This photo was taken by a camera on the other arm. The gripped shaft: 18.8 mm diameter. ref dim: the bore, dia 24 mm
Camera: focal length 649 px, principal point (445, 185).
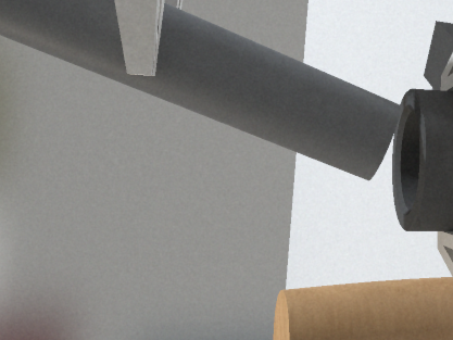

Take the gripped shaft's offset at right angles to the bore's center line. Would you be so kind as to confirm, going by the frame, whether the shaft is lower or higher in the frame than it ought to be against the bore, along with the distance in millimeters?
Higher, 3.9 mm

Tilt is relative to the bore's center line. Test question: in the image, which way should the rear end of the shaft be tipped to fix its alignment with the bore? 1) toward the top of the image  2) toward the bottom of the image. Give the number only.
2

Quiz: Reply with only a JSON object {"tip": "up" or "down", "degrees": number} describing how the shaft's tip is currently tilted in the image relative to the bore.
{"tip": "down", "degrees": 20.0}

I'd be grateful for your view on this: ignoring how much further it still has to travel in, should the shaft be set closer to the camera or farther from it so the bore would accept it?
farther

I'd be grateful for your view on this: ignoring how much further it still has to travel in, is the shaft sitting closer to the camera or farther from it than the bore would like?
closer

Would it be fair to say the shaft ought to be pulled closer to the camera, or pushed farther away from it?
pushed
